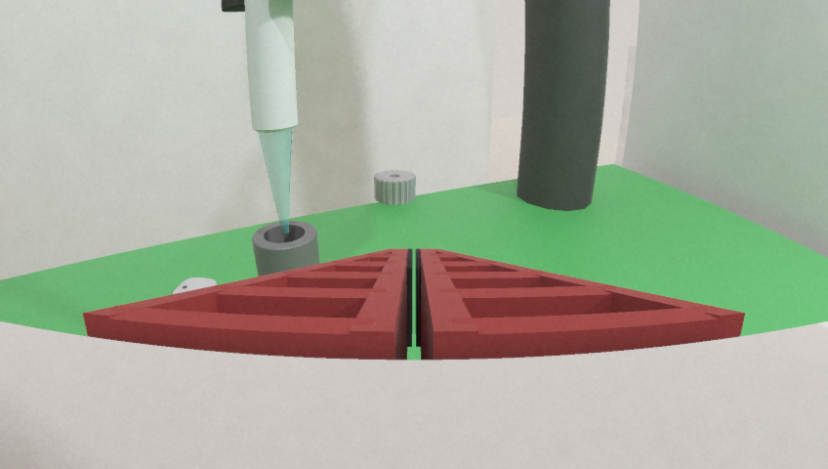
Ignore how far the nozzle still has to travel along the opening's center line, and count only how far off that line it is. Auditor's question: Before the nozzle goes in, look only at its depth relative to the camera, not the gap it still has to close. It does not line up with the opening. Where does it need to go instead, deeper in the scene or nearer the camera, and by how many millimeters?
Deeper in the scene, 1 mm
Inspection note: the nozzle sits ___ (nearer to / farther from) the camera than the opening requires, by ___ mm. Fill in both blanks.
Nearer to, 1 mm
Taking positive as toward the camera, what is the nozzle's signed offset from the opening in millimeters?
+1 mm
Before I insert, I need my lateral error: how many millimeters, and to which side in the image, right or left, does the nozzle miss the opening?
1 mm, right
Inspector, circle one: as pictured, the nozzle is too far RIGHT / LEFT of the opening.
Right
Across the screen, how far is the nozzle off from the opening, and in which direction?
1 mm to the right
